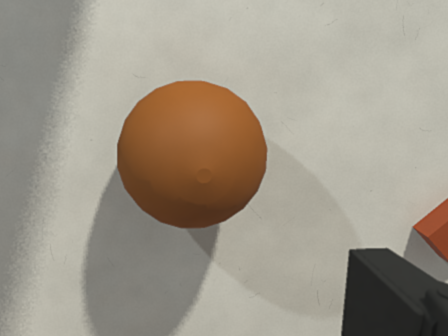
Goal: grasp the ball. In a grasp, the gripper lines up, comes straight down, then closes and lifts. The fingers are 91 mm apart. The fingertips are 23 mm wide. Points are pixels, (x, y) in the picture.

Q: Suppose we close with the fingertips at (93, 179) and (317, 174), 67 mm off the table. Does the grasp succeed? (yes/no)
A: no
